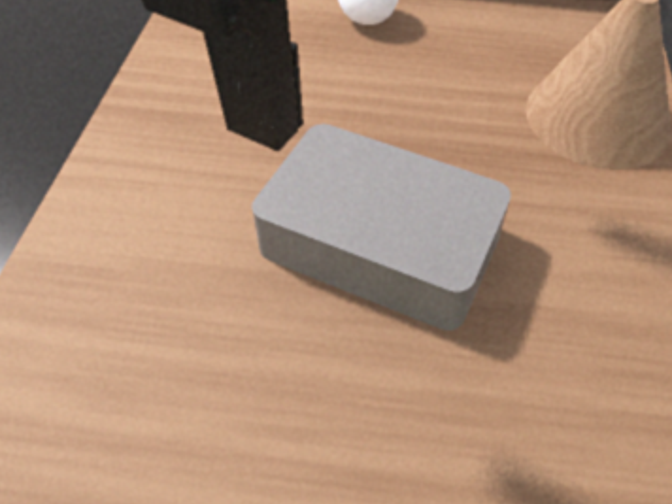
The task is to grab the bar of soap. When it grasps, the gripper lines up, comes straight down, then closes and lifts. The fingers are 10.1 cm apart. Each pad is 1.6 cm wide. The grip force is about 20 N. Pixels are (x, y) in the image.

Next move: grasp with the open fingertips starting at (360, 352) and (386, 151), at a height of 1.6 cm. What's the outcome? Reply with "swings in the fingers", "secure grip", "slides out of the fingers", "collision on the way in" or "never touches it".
secure grip
